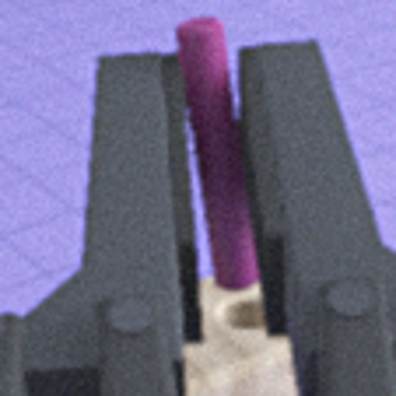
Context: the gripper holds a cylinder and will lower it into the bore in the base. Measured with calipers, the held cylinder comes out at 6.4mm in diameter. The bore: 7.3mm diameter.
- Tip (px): (238, 283)
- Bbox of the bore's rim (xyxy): [219, 297, 274, 327]
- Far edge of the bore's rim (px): (247, 297)
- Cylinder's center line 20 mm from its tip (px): (216, 141)
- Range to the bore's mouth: 20.1 cm
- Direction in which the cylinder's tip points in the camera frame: [0.15, 0.97, 0.19]
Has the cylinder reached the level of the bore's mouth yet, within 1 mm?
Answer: No
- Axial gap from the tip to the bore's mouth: 5 mm
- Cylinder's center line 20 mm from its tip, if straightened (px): (240, 146)
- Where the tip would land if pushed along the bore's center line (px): (237, 315)
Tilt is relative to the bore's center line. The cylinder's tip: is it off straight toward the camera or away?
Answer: Toward, by 5°.
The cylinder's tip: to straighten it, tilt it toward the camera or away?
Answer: Away, by 5°.
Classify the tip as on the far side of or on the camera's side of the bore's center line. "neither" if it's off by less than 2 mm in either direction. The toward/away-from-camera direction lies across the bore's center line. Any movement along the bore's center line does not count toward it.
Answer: neither
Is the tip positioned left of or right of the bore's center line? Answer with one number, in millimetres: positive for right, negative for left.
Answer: -1
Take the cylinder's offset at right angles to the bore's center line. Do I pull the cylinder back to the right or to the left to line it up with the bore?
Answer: right
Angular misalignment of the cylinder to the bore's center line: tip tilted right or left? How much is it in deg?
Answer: 9 deg right
